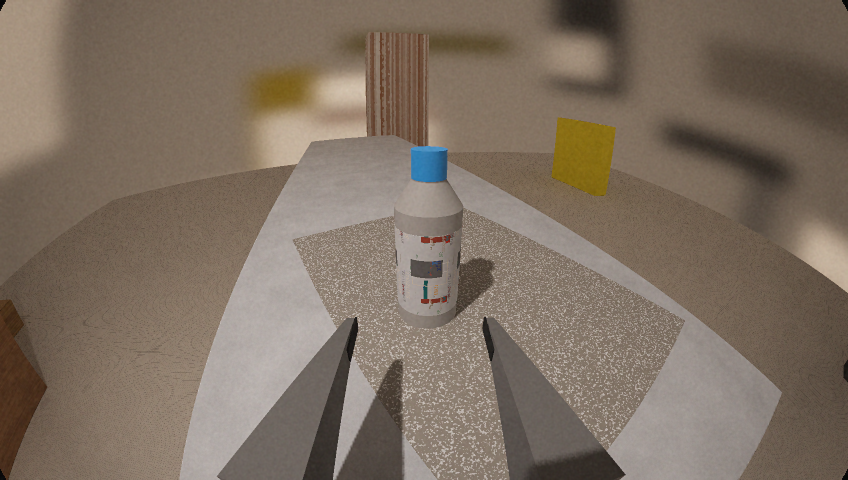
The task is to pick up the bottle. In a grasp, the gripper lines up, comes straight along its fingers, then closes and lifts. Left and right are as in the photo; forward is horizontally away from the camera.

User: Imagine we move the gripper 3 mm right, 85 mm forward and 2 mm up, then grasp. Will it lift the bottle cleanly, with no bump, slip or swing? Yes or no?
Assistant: Yes

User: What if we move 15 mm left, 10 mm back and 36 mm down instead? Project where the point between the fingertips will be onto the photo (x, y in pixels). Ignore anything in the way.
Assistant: (396, 374)

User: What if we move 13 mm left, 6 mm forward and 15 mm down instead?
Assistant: (400, 334)

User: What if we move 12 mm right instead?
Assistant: (440, 323)

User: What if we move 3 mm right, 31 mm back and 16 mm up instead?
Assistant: (426, 341)
